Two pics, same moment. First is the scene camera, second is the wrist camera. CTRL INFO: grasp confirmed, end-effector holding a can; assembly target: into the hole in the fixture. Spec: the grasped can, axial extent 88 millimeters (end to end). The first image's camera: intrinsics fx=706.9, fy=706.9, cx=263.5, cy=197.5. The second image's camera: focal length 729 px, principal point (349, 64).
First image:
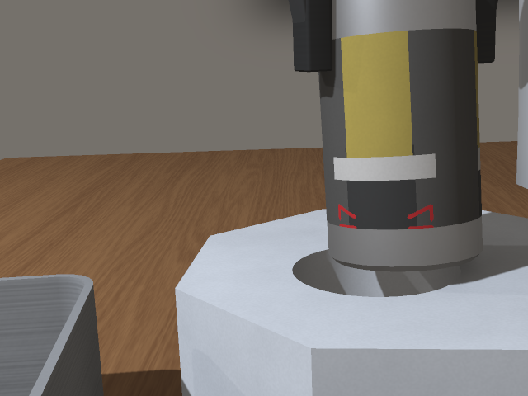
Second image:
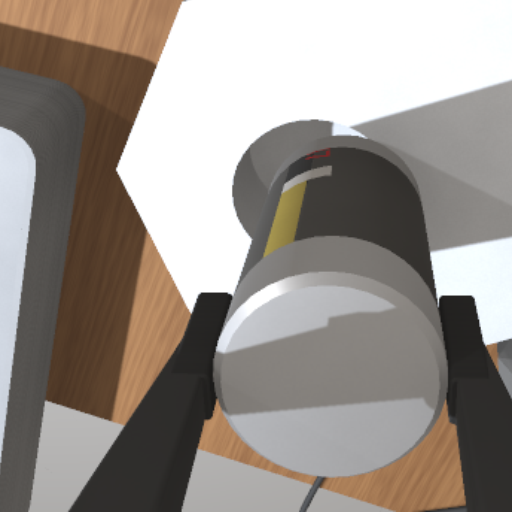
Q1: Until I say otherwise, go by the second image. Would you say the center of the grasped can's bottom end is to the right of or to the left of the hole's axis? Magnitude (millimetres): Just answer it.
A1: Right, 10.2 mm

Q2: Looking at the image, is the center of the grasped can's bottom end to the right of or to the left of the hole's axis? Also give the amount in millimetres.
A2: Right, 10.2 mm

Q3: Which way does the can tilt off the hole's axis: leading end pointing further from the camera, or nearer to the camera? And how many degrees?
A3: Further, 5°

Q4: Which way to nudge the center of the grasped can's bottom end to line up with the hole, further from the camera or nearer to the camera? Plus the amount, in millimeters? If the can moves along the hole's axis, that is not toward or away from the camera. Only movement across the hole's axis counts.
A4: Nearer, 0.3 mm
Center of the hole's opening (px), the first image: (375, 268)
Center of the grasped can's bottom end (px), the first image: (404, 255)
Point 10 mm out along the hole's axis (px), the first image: (375, 238)
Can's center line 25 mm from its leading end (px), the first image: (401, 180)
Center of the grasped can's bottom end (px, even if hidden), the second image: (344, 205)
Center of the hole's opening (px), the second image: (314, 196)
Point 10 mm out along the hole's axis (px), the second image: (312, 211)
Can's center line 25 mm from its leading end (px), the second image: (341, 241)
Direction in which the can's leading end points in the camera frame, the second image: [0.03, -0.24, 0.97]
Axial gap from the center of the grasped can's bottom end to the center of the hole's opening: 3.4 mm
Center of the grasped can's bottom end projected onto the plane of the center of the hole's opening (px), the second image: (345, 200)
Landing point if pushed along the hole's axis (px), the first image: (404, 265)

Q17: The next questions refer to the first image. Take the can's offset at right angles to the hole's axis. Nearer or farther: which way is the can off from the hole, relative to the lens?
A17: Farther
